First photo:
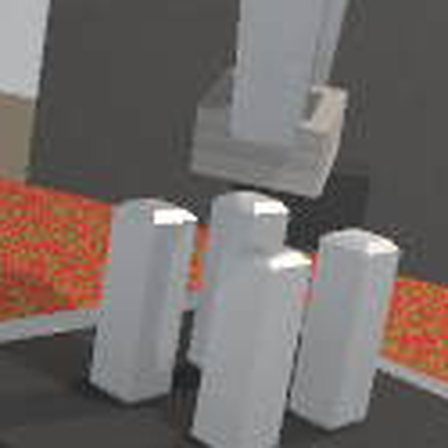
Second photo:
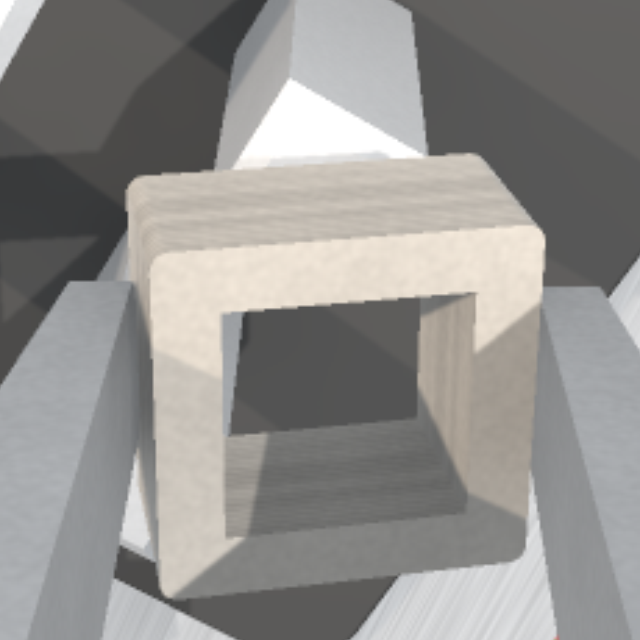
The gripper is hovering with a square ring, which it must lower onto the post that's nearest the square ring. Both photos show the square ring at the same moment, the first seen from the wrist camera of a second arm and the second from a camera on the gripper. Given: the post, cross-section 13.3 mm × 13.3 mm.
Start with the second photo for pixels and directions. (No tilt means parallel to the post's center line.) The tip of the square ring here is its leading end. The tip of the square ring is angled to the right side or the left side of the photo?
It is angled to the left side.
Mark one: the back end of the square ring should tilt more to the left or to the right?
left
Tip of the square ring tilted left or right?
Left
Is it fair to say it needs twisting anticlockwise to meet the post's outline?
No
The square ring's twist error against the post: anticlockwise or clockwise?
The twist error is anticlockwise.
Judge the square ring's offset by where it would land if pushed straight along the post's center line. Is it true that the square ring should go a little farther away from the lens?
No
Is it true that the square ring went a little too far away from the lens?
Yes
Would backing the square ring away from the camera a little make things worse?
Yes
